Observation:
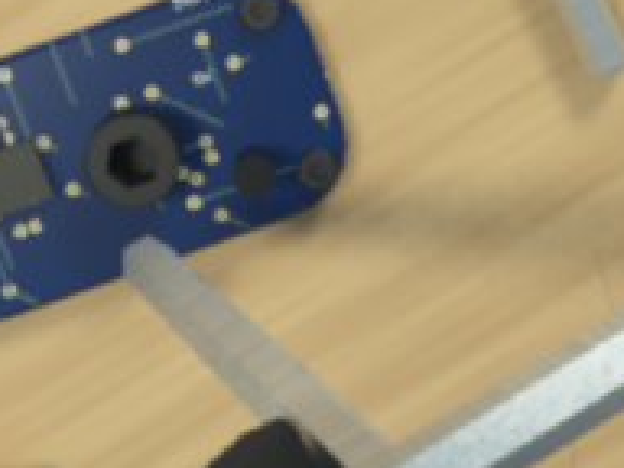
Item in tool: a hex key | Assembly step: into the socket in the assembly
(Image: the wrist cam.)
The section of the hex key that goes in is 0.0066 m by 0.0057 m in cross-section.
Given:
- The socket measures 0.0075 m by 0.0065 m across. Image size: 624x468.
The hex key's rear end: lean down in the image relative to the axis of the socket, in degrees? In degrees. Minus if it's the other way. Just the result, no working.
-1

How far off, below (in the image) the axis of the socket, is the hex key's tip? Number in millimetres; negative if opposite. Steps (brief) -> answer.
Tip at (146, 261), socket at (132, 162)
Gap along the axis ≈ 24.0 mm
Pushed straight in, it lands at (157, 217)
Its miss has a component of 55.6 px down in the image
Scale that way ≈ 7.39 px/mm
Offset = 55.6 / 7.39 = 7.5 mm
Answer: 7.5

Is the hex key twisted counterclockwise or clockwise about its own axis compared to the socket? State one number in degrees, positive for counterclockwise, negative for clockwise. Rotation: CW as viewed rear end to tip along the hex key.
6

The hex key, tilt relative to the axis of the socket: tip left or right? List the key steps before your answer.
Tip at (146, 261)
50 mm back along its center line: (263, 374)
If it were straight, that would be at (111, 395)
The difference has a component of 151.4 px right
At about 10.98 px/mm, that's 151.4 / 10.98 = 13.8 mm
Its rear end leans asin(13.8 / 50) = 16° that way, so its tip points left
Answer: left

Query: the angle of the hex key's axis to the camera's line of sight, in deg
17

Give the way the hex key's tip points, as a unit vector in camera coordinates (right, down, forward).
[-0.33, -0.16, 0.93]

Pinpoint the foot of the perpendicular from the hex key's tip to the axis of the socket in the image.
(118, 200)
